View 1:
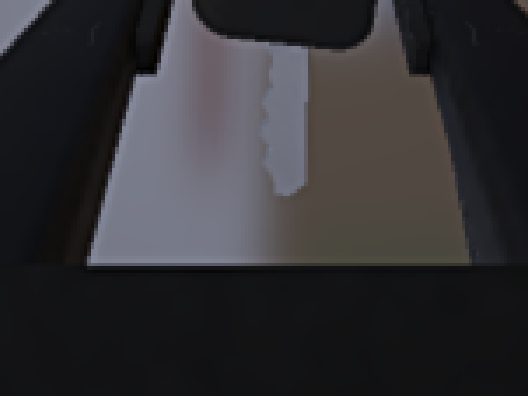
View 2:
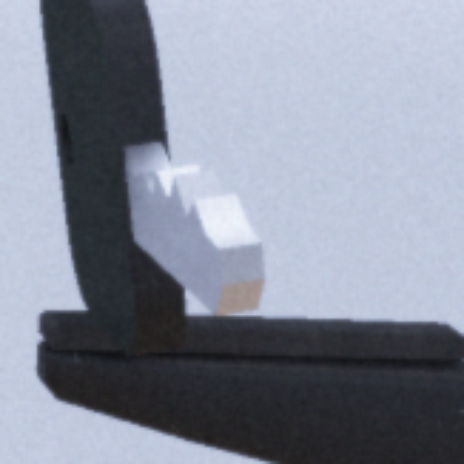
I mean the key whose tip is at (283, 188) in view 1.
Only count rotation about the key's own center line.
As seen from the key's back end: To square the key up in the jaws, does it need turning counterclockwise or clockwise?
Counterclockwise
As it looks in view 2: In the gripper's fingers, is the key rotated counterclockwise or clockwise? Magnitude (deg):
11 degrees counterclockwise
